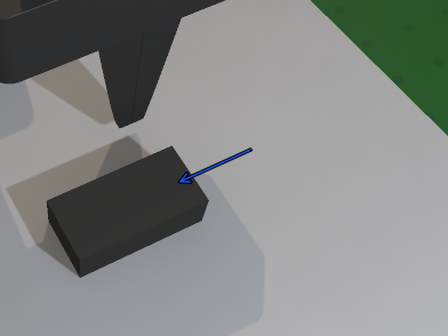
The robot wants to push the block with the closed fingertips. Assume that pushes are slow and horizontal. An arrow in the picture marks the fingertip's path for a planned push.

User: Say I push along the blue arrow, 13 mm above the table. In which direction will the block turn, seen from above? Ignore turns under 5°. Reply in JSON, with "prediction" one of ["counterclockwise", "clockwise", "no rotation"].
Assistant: {"prediction": "no rotation"}
